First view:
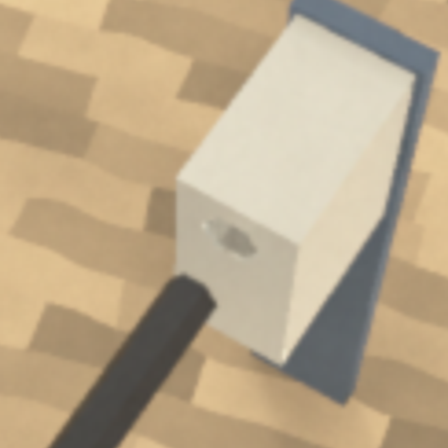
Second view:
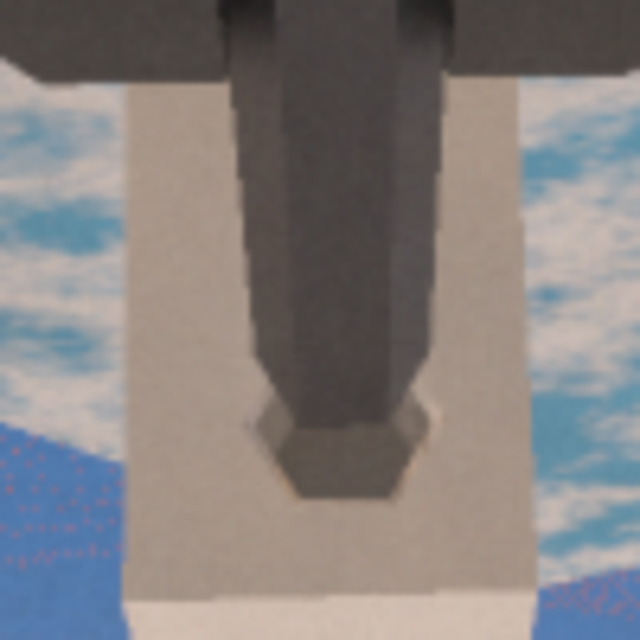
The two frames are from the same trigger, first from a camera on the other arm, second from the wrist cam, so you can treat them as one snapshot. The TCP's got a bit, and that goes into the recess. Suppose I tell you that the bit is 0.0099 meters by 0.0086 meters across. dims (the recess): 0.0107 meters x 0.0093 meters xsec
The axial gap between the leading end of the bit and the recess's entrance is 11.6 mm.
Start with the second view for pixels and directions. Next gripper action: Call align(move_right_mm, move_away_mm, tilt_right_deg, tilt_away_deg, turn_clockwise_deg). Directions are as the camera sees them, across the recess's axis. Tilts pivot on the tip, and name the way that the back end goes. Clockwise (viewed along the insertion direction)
align(0.0, 0.0, 0, 0, 0)
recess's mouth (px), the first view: (230, 240)
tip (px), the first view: (195, 289)
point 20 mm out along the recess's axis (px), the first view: (169, 326)
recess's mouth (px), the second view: (343, 421)
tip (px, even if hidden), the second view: (342, 358)
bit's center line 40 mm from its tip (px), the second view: (337, 72)
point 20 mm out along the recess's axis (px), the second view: (340, 307)
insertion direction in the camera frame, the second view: [-0.06, 0.37, 0.93]
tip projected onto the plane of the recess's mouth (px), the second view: (343, 421)
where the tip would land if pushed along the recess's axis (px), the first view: (230, 240)
